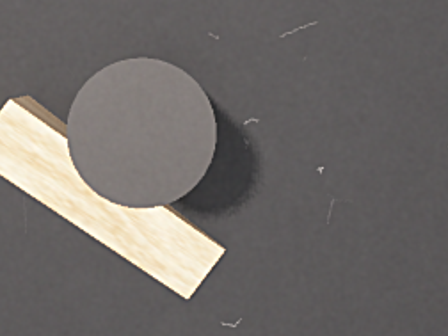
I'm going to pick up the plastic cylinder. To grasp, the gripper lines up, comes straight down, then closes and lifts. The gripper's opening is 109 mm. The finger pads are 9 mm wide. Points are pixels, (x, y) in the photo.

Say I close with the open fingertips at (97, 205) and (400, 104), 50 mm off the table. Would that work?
No.
